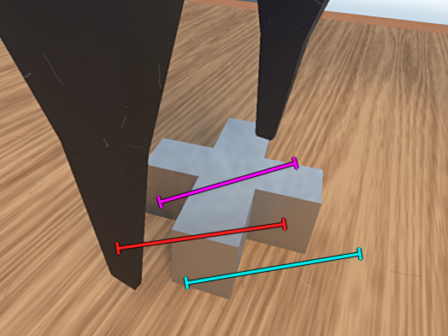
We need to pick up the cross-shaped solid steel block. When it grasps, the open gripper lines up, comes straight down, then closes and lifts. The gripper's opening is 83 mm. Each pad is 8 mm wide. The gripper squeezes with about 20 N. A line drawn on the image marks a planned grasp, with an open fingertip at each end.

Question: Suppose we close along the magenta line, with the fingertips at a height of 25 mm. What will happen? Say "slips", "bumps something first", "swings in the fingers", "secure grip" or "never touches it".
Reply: secure grip
